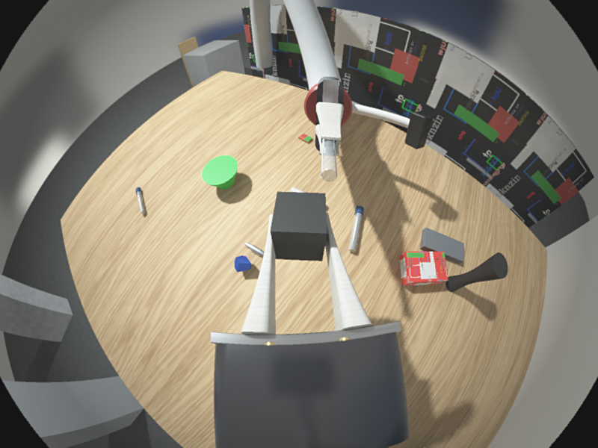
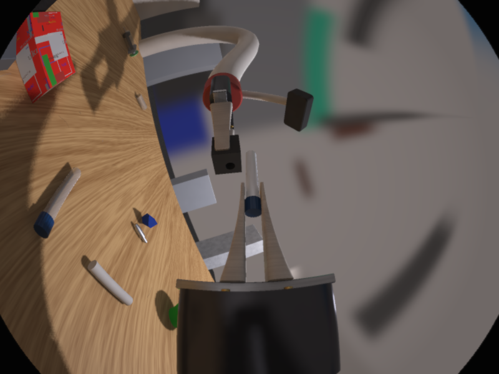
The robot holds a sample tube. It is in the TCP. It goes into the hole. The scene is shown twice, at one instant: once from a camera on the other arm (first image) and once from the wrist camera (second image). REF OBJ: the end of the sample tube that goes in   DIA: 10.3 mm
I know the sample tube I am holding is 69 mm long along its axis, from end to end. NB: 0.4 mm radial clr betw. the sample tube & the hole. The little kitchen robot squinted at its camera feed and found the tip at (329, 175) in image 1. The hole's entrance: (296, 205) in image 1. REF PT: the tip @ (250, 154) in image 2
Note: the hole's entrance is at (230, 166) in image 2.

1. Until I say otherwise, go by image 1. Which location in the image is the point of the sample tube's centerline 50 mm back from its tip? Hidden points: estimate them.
(328, 144)

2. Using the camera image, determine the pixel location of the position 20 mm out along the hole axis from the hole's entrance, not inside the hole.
(297, 186)

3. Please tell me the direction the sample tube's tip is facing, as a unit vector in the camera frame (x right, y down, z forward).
[-0.11, 0.71, -0.70]

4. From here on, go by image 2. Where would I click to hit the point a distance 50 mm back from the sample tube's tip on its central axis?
(252, 192)

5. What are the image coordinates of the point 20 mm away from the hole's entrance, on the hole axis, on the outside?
(231, 179)

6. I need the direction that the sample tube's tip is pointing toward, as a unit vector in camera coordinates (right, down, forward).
[-0.02, -0.76, 0.65]

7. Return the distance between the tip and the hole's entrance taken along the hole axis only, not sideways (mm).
6 mm

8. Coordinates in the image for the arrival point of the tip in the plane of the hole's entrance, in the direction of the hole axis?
(250, 150)

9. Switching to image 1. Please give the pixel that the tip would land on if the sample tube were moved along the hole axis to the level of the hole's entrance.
(329, 181)

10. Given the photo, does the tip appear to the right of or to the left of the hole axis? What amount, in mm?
Right, 21 mm

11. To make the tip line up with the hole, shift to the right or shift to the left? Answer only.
Left

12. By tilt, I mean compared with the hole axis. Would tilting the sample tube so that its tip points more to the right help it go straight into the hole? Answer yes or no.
yes

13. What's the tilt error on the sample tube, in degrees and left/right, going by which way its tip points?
3° left

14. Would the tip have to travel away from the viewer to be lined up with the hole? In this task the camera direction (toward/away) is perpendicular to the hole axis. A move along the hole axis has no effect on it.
Yes

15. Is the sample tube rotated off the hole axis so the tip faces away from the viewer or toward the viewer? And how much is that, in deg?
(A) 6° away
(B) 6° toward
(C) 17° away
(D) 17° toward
B

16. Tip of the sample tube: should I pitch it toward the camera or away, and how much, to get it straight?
Away, 6°
